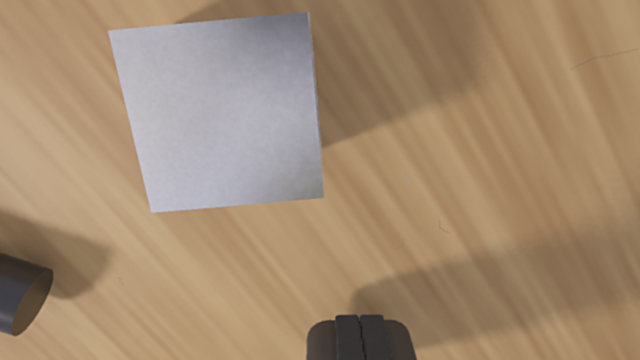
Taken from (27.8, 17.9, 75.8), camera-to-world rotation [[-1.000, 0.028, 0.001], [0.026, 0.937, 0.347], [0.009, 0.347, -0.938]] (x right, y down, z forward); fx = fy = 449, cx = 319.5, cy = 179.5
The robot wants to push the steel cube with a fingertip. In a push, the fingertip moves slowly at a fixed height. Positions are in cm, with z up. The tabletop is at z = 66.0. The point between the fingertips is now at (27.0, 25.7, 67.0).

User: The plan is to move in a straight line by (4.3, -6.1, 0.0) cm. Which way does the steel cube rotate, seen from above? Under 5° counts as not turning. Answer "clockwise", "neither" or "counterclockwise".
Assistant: clockwise
